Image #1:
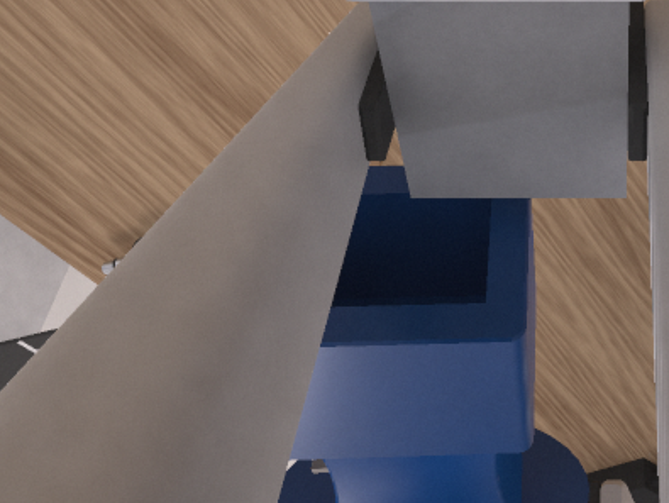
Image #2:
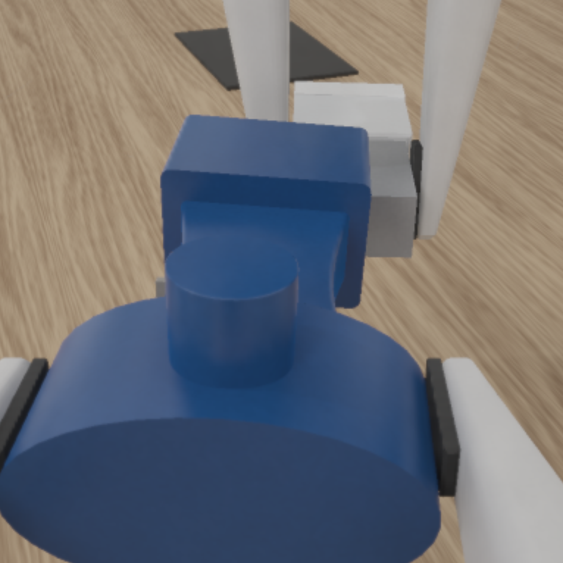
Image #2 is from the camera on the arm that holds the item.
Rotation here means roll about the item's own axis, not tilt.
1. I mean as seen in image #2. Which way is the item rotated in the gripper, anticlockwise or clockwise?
clockwise

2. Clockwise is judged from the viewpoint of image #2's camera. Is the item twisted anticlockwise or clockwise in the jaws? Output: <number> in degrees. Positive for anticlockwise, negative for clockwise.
-4

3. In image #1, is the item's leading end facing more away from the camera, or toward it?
toward

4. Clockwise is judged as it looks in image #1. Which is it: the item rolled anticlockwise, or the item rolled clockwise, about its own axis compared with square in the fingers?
anticlockwise
